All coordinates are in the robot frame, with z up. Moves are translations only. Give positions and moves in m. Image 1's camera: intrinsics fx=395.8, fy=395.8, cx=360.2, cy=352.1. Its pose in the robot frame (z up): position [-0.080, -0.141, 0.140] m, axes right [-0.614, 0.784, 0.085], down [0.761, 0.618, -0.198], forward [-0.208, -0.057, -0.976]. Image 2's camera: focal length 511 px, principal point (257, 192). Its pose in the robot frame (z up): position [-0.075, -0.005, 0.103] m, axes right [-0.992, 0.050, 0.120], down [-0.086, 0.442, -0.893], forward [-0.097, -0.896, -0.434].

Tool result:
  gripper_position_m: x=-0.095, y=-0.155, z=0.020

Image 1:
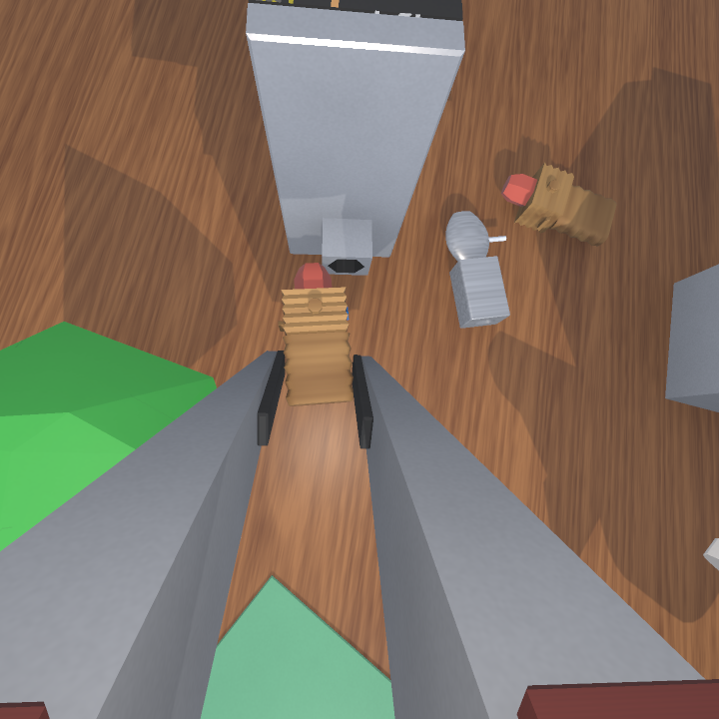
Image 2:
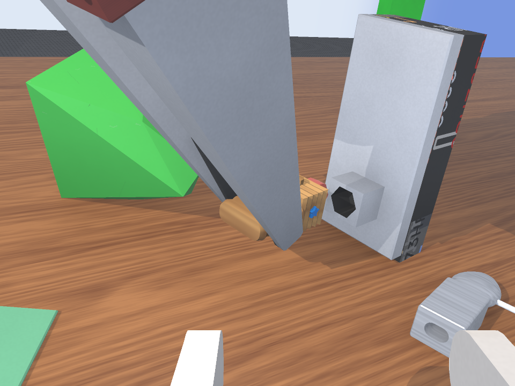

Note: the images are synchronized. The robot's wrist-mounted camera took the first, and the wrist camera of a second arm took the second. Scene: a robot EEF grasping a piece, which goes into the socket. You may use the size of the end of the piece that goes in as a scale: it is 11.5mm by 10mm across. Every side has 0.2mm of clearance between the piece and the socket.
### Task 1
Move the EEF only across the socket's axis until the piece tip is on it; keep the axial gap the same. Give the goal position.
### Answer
x=-0.102, y=-0.147, z=0.020

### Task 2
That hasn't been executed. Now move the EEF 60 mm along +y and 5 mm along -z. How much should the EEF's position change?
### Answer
x=0.000, y=0.060, z=-0.005
